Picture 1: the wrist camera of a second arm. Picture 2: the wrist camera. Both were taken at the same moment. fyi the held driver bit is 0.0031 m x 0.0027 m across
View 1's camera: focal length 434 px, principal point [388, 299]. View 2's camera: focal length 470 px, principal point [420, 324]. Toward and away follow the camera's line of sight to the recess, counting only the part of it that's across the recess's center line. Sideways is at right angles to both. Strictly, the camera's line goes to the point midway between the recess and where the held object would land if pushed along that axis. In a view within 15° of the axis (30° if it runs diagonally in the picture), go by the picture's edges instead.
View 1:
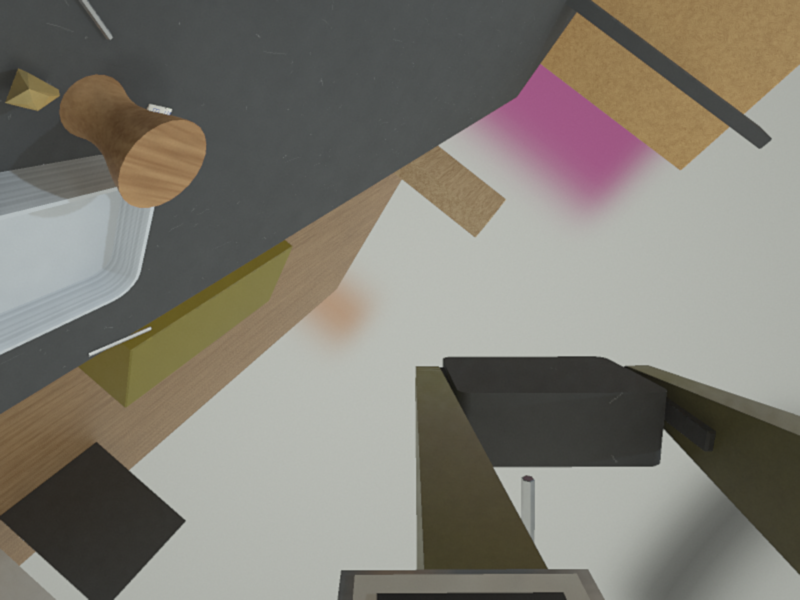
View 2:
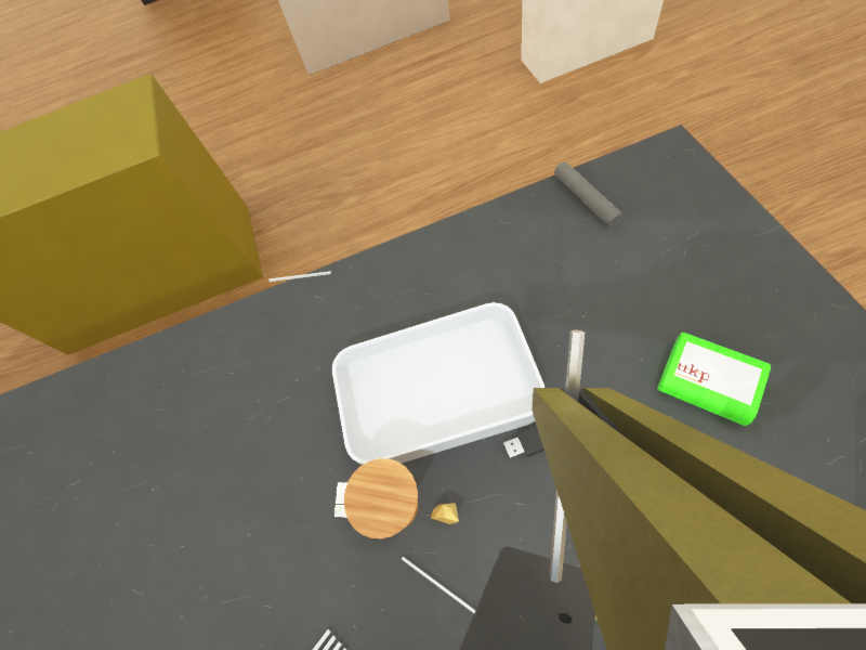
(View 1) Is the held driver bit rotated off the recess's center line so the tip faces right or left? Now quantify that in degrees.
2° left

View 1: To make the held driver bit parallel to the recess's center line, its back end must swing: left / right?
Left

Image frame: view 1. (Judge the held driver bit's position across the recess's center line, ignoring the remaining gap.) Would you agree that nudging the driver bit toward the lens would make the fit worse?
No

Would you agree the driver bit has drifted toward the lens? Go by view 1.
No
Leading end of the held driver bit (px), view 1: [528, 478]
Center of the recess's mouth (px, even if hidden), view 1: [545, 452]
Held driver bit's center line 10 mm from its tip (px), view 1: [527, 518]
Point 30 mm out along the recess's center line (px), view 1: [538, 577]
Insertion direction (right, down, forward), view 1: [0.00, -0.99, -0.13]
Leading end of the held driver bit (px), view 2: [555, 578]
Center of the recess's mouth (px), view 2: [565, 616]
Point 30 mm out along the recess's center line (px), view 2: [576, 507]
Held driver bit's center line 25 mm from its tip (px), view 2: [563, 489]
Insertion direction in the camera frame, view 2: [-0.03, 0.98, 0.20]
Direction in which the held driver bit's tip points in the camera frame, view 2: [-0.01, 0.97, 0.24]
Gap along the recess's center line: 7.8 mm
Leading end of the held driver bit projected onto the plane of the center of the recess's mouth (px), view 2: [552, 605]
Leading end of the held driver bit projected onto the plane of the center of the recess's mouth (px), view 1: [529, 445]
